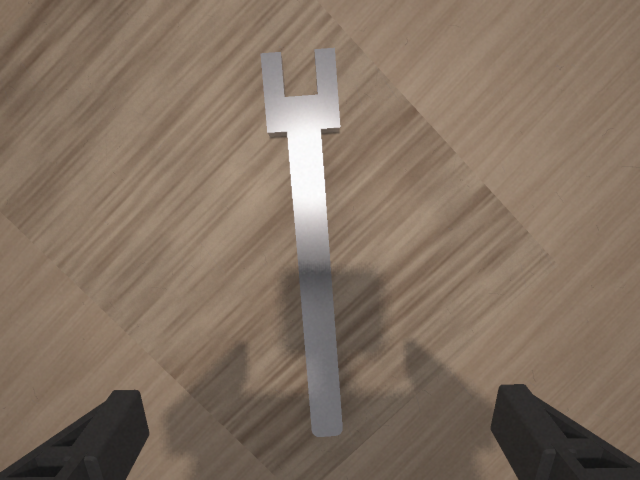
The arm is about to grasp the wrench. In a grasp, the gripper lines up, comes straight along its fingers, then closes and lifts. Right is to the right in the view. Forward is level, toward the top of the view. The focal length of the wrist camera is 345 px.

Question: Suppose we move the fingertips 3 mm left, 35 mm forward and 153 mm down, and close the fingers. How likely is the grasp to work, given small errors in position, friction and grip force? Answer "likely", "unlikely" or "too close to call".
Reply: too close to call
